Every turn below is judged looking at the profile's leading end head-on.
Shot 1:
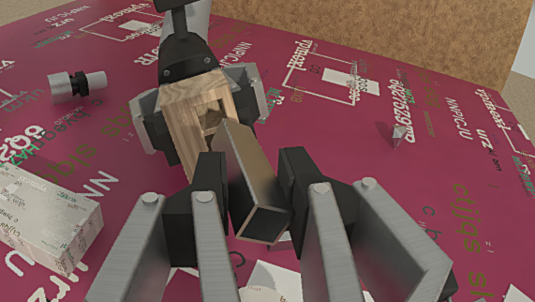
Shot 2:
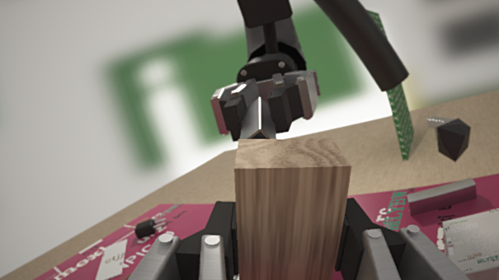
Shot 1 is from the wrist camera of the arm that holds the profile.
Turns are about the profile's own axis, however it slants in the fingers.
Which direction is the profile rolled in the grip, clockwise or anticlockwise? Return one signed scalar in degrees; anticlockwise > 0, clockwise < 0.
26
